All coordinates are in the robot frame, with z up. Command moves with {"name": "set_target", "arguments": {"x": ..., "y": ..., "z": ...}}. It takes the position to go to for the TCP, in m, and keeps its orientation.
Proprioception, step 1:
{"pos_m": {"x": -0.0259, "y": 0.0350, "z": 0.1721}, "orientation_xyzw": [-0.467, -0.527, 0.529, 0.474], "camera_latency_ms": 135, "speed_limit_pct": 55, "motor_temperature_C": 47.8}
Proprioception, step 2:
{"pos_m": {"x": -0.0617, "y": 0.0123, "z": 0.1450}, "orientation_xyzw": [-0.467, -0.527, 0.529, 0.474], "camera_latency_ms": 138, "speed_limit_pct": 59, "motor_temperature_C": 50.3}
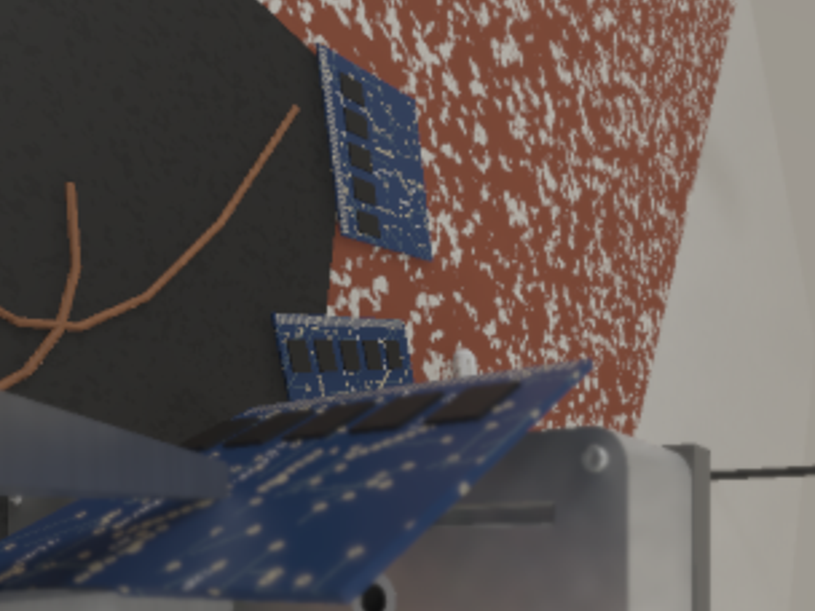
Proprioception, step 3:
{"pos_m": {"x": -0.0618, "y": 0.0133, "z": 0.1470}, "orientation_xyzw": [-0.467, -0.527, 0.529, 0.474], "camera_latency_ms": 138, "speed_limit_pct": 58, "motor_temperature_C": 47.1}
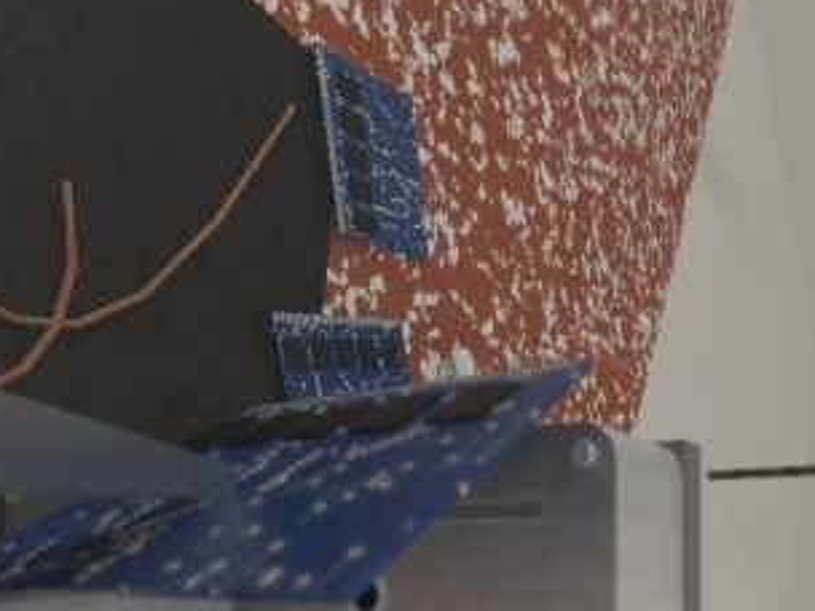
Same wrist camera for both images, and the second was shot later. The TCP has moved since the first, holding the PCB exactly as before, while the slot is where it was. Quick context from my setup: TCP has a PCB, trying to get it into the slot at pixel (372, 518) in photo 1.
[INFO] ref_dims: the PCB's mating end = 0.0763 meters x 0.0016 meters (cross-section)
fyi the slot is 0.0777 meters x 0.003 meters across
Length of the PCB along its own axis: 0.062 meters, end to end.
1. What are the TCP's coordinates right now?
{"x": -0.0618, "y": 0.0133, "z": 0.1470}
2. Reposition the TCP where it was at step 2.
{"name": "set_target", "arguments": {"x": -0.0617, "y": 0.0123, "z": 0.1450}}
